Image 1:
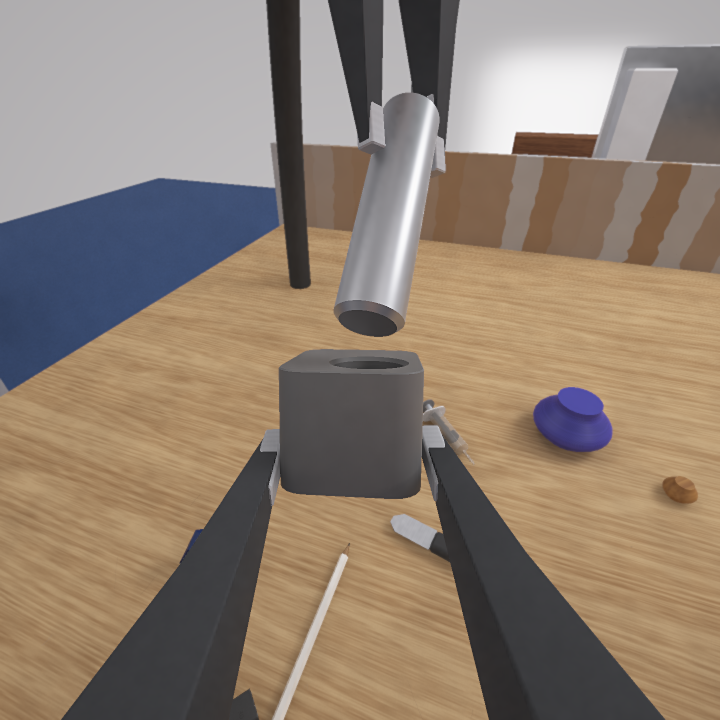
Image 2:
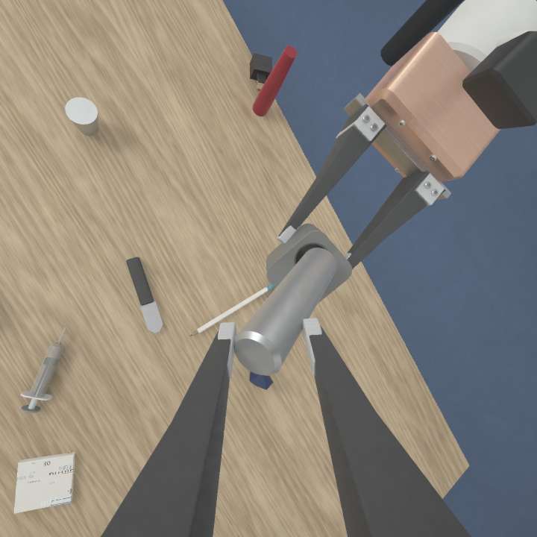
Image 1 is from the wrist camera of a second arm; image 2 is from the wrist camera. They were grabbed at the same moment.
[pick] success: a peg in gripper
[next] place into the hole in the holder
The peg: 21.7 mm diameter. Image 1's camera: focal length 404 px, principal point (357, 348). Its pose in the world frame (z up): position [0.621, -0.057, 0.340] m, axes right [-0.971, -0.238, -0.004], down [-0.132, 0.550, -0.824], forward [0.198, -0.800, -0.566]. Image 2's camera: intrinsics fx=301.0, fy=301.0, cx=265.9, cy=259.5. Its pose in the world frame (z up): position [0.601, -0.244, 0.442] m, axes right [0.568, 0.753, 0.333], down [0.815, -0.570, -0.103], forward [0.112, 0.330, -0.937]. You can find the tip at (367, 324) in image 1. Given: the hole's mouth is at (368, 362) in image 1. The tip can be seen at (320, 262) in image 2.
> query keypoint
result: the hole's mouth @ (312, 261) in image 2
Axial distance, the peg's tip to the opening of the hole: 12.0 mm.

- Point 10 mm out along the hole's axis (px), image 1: (369, 329)
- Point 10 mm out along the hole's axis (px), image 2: (315, 265)
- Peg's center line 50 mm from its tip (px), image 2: (289, 306)
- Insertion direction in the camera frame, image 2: [-0.01, -0.24, 0.97]
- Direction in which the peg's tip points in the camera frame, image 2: [0.44, -0.42, 0.79]
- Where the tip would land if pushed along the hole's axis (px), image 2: (317, 258)
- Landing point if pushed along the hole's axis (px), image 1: (367, 364)
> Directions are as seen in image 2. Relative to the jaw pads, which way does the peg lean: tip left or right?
Right
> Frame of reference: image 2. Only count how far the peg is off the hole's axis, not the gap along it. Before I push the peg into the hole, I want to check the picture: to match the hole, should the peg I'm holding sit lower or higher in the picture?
lower
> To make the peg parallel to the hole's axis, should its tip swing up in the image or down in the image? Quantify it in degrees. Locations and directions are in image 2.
Down, 12 deg
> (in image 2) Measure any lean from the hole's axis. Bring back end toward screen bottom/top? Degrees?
Toward screen top, 12°
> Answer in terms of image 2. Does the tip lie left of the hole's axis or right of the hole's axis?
Right
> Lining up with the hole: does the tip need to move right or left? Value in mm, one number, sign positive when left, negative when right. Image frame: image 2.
2.8
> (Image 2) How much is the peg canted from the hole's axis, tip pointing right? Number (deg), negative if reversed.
27
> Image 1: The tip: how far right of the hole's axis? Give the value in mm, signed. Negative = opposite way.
-0.5
